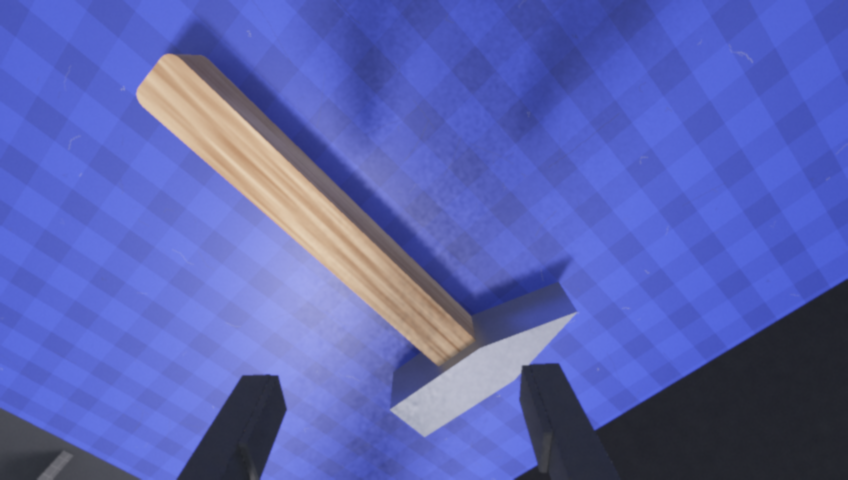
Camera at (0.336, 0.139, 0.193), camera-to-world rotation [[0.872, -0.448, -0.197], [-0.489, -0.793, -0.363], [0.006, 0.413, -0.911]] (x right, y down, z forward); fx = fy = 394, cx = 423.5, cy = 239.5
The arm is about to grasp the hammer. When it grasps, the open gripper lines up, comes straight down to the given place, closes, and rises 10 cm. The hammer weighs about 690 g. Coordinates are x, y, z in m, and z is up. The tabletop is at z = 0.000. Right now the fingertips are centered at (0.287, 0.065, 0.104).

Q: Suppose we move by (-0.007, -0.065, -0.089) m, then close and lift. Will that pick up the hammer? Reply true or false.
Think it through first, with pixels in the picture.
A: Open fingertips: (394, 351) and (519, 346)
Their height above the table: 0.014 m
Way in: a finger hits the hammer at (527, 355).
Answer: false
